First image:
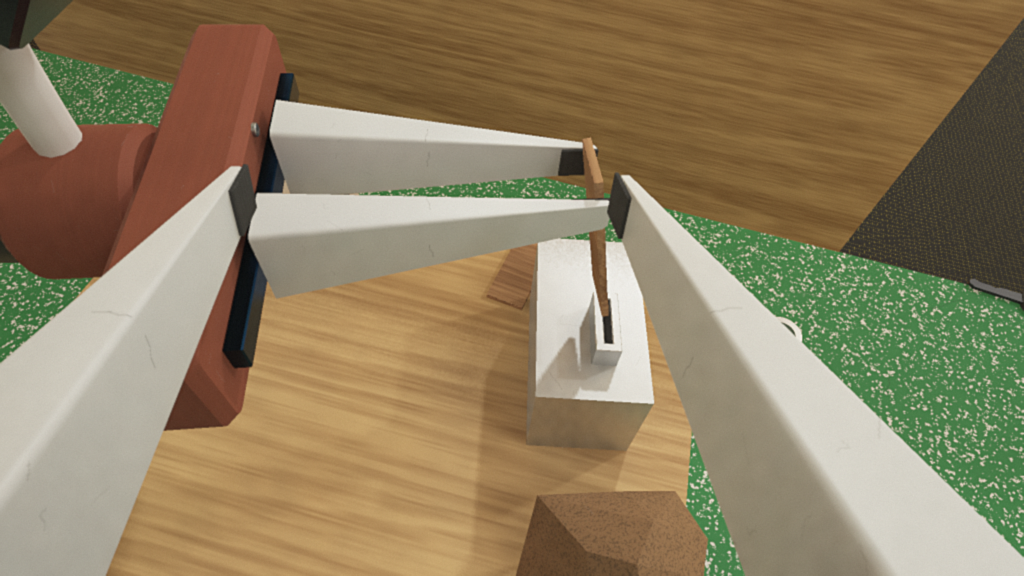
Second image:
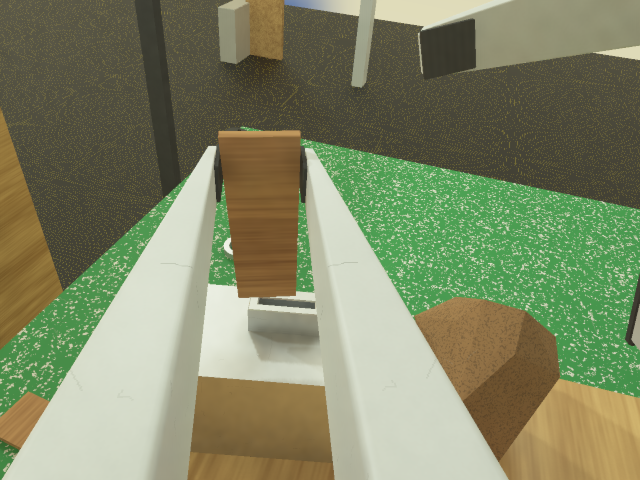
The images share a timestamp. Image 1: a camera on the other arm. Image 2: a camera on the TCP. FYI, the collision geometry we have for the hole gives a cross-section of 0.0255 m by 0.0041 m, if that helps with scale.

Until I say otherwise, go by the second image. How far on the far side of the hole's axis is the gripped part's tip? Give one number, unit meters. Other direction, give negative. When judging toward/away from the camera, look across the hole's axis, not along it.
-0.0038
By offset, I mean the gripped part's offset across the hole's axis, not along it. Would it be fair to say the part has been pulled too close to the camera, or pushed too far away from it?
pulled
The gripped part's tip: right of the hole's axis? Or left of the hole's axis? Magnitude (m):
left, 0.0088 m
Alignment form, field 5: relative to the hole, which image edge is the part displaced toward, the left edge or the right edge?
Left edge
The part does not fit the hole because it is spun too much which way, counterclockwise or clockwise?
counterclockwise
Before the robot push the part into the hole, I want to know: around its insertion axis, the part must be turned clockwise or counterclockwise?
Clockwise
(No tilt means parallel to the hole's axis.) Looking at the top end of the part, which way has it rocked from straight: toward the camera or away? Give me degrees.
Toward the camera, 12°
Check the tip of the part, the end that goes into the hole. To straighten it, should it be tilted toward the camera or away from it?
Toward the camera
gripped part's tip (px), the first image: [600, 295]
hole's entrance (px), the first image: [607, 320]
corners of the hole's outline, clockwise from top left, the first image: [601, 298], [610, 299], [613, 343], [604, 342]
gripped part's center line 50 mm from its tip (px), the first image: [596, 225]
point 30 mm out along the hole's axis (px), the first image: [619, 283]
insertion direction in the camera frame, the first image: [-0.05, 0.58, 0.81]
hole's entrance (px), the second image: [287, 302]
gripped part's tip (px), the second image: [267, 294]
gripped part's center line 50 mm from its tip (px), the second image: [263, 214]
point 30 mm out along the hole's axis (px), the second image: [289, 251]
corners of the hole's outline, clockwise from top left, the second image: [259, 297], [315, 301], [314, 308], [258, 303]
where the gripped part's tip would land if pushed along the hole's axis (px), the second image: [267, 308]
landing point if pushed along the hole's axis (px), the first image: [597, 305]
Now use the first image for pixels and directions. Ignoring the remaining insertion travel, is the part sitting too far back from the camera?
Yes.
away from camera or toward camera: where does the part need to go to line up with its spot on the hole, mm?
toward camera, 6.6 mm
